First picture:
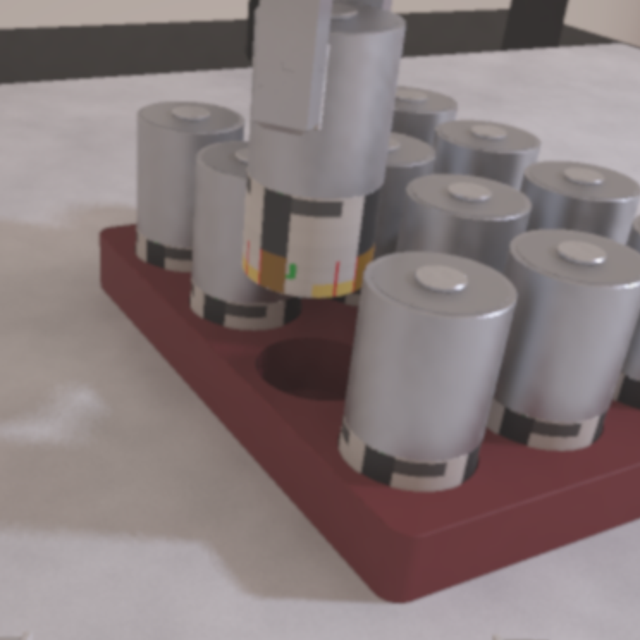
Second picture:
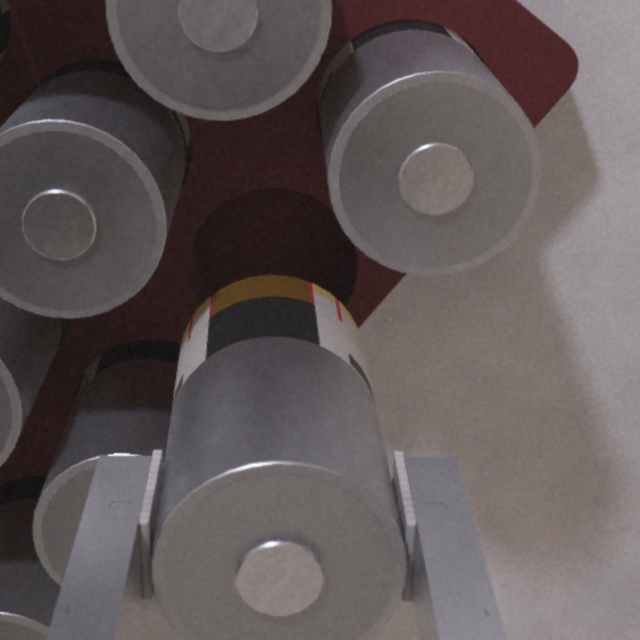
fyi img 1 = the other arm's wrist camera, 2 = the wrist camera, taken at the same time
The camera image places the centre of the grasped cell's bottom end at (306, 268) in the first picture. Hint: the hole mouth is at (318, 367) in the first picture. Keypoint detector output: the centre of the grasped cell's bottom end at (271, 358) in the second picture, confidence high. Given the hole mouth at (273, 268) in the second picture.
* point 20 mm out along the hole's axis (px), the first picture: (326, 300)
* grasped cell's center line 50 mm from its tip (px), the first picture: (325, 66)
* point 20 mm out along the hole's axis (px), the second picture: (272, 309)
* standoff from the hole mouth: 27.3 mm
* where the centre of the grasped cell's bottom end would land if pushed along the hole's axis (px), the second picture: (272, 297)
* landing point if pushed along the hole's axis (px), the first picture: (296, 361)

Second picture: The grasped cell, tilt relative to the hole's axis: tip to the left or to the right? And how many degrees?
left, 1°

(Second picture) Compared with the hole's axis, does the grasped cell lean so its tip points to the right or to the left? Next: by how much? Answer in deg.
left, 1°

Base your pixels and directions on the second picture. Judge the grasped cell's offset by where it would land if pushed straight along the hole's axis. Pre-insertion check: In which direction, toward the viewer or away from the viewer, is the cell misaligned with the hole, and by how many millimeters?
Away from the viewer, 6.4 mm

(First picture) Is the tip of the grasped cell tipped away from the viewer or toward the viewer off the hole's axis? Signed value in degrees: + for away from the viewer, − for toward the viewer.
1
